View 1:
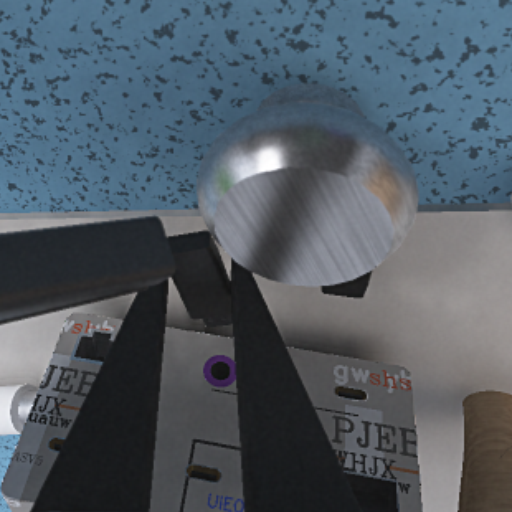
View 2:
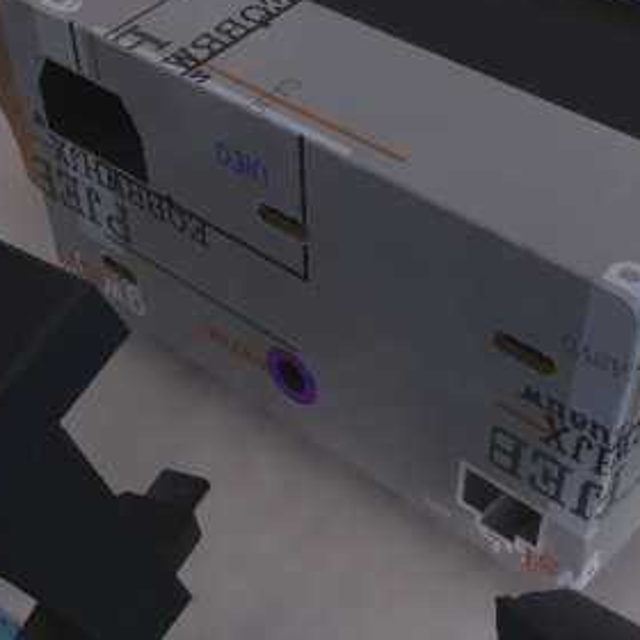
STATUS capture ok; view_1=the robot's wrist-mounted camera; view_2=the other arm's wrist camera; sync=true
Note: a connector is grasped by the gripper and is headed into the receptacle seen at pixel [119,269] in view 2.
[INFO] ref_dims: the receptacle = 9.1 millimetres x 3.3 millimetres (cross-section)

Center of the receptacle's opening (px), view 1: [350, 393]
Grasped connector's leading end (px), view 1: [219, 322]
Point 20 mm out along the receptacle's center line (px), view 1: [363, 357]
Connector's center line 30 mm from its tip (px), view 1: [190, 253]
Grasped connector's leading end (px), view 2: [187, 478]
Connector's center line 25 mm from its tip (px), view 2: [92, 609]
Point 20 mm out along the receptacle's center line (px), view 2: [27, 334]
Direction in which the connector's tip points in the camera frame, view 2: [0.48, -0.69, 0.54]
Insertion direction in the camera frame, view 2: [0.69, -0.59, 0.41]
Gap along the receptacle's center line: 23 mm
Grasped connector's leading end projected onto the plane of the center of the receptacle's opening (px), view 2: [297, 386]
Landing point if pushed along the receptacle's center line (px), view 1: [217, 366]

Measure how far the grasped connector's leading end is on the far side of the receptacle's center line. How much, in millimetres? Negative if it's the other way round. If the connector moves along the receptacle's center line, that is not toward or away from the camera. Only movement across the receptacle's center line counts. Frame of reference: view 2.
-24

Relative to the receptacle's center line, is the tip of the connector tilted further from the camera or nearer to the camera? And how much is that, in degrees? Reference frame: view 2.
Further, 11°

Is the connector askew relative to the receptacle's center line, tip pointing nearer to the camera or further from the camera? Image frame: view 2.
Further

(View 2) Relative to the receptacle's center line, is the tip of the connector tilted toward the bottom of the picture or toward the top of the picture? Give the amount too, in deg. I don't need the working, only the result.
Up, 11°

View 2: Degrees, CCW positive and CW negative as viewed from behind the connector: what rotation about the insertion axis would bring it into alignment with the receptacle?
-10°

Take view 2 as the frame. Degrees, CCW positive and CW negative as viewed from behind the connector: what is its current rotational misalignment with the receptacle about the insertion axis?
10°

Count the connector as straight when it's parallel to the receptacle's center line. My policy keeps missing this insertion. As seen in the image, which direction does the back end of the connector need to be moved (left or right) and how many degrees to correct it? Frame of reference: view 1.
Right, 15 degrees
